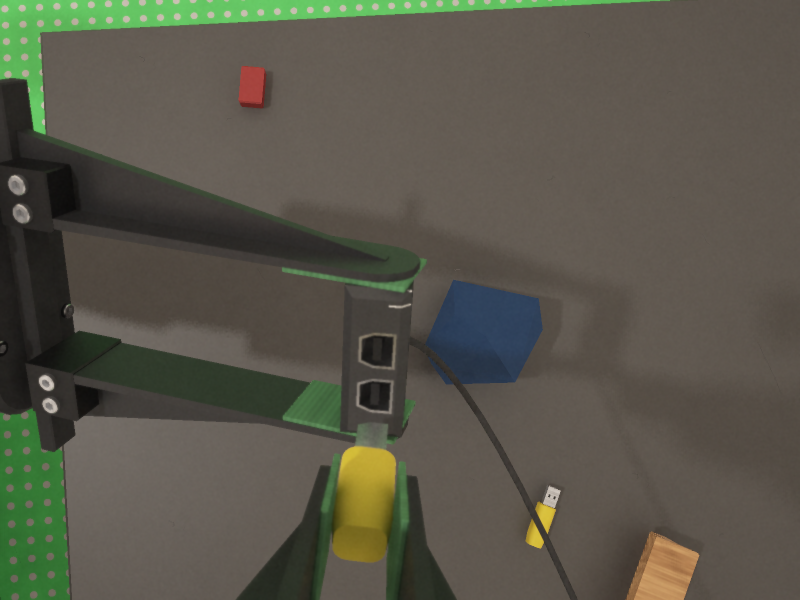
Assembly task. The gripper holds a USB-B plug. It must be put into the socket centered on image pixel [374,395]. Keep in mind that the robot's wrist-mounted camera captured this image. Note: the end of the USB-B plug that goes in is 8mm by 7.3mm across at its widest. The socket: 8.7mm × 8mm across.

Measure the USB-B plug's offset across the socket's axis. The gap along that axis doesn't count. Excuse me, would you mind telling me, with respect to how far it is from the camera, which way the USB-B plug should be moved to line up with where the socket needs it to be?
Nearer the camera

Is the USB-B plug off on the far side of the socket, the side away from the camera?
Yes

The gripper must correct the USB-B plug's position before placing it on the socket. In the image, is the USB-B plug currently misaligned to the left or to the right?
To the right

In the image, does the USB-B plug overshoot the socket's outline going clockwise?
Yes.

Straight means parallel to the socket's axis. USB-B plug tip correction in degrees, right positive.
2
